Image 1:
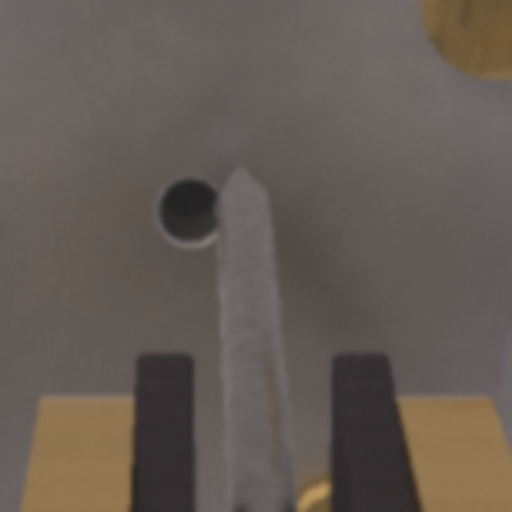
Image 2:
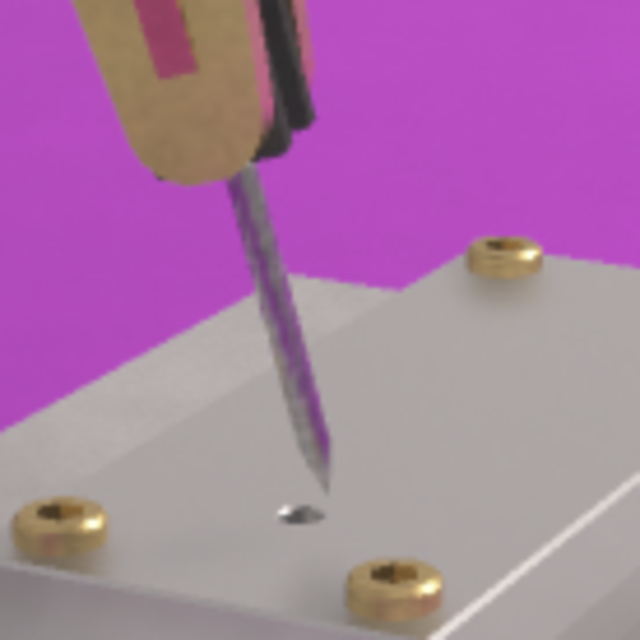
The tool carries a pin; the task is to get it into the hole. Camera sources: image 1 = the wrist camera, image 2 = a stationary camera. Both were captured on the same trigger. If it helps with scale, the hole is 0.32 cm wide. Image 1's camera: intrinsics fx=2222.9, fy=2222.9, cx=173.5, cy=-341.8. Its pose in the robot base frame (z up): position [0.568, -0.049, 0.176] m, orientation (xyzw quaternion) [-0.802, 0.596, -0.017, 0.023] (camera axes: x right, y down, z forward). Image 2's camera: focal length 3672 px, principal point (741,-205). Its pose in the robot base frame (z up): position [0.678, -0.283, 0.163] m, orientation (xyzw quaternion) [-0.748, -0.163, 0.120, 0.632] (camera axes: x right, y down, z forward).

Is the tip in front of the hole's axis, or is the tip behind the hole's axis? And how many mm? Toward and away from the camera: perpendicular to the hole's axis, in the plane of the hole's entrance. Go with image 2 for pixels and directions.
In front, 2.9 mm
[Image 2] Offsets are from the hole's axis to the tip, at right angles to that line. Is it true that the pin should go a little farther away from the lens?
Yes
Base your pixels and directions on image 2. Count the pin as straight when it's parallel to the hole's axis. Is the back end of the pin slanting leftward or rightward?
It slants leftward.
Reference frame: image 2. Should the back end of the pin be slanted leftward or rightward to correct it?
It should be slanted rightward.
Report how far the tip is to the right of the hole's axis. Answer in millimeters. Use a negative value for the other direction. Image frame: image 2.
1.9
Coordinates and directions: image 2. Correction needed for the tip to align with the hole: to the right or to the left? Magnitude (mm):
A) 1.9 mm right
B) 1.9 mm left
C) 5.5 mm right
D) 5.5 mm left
B
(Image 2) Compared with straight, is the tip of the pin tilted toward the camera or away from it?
The tip is tilted 3.5° toward the camera.
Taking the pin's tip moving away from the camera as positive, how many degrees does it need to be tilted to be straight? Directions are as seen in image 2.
3.5°
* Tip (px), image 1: (240,170)
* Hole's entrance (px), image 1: (190,211)
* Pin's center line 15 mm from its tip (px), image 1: (250,323)
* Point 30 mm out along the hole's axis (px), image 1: (196,367)
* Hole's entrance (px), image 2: (301,515)
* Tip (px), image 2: (327,492)
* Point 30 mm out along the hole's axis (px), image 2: (303,123)
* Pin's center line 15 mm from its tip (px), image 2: (275,299)
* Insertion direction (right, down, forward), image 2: [-0.03, 0.98, 0.17]
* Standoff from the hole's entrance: 2.9 mm
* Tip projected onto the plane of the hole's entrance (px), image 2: (327,529)
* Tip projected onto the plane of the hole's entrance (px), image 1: (238,160)
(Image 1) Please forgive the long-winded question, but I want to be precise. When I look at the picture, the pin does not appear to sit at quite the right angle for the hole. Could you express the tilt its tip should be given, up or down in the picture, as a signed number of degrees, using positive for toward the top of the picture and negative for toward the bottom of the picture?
-15.3°
